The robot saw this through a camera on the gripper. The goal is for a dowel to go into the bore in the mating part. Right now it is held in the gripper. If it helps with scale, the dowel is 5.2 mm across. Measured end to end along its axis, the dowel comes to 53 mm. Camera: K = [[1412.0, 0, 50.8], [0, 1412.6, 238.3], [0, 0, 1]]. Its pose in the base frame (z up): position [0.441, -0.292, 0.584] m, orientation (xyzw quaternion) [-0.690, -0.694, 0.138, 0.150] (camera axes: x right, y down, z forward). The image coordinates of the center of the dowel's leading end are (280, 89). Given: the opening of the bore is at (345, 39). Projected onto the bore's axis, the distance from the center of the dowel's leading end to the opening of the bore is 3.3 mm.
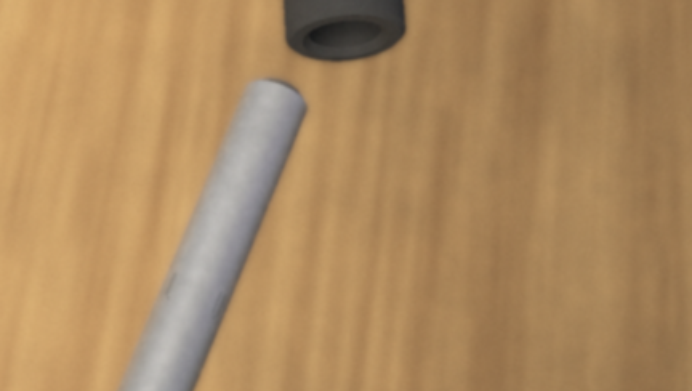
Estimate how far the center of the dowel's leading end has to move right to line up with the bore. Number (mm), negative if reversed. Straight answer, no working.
+5.2
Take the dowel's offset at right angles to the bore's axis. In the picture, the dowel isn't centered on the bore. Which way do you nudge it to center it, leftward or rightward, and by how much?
Rightward, 5.2 mm
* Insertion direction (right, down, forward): [0.00, -0.95, 0.30]
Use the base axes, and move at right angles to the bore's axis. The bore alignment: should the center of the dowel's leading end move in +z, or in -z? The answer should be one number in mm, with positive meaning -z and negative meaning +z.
-2.3
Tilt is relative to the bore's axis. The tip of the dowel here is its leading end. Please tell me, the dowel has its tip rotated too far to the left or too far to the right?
Too far to the right.
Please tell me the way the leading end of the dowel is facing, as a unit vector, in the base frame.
[-0.92, 0.39, 0.09]
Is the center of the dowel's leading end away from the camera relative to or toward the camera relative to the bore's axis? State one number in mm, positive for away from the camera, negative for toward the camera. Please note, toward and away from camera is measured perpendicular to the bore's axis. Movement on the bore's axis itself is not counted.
+1.2
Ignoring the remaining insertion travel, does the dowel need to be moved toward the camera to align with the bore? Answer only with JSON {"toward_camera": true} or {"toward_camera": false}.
{"toward_camera": true}
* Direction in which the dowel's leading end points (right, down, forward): [0.39, -0.87, 0.29]
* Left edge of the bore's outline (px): (309, 42)
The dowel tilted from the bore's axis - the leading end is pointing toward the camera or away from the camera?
Away
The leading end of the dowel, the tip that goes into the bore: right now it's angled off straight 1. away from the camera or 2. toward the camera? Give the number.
1
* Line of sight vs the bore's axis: 65°
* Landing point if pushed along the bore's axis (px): (278, 51)
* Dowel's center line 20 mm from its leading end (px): (186, 316)
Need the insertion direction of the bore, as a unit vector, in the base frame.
[-0.99, 0.00, 0.11]
